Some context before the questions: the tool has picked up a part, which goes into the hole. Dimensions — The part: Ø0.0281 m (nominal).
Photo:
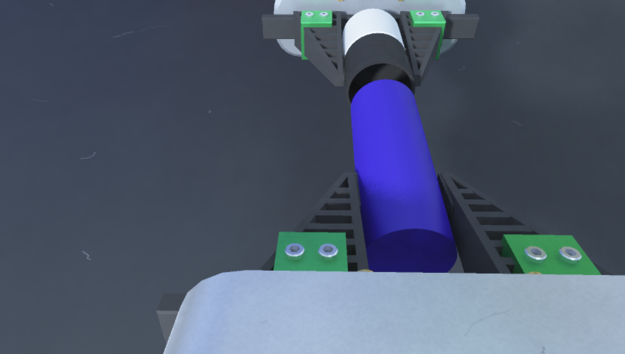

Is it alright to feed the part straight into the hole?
Yes. It's lined up and straight, so push it straight in.
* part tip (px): [382, 107]
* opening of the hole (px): [380, 92]
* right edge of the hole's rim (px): [411, 85]
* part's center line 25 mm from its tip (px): [388, 143]
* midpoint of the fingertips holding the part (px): [396, 180]
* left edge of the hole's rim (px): [349, 98]
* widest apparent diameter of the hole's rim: 64 px
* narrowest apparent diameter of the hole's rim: 54 px
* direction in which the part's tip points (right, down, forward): [0.03, -0.67, 0.74]
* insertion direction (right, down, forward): [0.03, -0.67, 0.74]
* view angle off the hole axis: 32°
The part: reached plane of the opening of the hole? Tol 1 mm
no
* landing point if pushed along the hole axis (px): [380, 92]
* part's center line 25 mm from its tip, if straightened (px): [388, 143]
